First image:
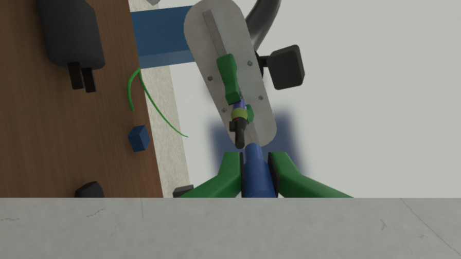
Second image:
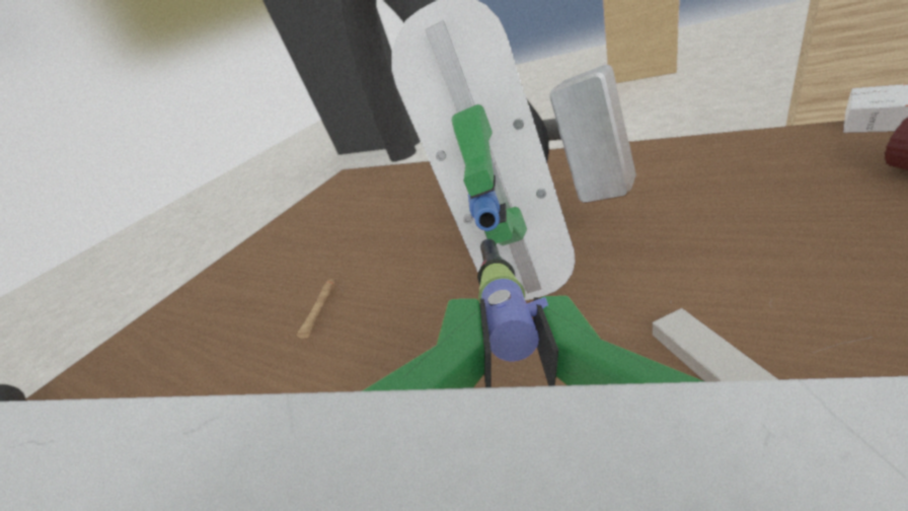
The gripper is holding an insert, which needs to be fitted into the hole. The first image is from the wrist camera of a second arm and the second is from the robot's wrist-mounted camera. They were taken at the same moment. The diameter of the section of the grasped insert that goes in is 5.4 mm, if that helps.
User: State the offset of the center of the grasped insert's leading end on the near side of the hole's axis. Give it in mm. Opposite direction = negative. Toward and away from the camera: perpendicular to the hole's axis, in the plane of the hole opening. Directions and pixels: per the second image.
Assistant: -6
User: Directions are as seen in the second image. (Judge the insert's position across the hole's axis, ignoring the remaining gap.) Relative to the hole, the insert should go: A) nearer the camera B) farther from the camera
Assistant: A
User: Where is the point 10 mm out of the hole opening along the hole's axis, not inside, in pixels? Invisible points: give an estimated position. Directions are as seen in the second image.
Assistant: (489, 230)
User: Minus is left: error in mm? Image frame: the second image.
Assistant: -1 mm
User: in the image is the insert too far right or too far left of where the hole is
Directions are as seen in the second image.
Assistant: too far left
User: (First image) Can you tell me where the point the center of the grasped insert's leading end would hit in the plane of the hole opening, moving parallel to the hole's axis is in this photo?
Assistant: (240, 153)
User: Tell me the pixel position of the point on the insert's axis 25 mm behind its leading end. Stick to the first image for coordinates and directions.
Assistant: (239, 121)
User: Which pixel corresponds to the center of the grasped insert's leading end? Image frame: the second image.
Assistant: (488, 246)
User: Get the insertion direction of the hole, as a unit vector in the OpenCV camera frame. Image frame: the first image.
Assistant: [0.00, 0.51, -0.86]
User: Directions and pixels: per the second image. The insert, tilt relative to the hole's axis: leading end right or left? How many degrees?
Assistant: 2° left
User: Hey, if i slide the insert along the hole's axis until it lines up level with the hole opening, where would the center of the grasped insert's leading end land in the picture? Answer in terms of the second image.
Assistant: (486, 238)
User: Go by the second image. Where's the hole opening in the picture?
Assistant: (487, 220)
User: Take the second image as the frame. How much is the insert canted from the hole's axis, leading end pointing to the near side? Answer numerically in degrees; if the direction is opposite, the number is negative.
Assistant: -1
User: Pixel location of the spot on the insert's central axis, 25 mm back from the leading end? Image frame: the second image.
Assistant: (497, 280)
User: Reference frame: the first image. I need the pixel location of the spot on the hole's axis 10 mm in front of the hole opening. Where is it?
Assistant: (251, 138)
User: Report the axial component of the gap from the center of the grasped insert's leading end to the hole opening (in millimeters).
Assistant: 7
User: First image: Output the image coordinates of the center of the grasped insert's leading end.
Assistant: (239, 145)
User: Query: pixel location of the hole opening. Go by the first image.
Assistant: (252, 149)
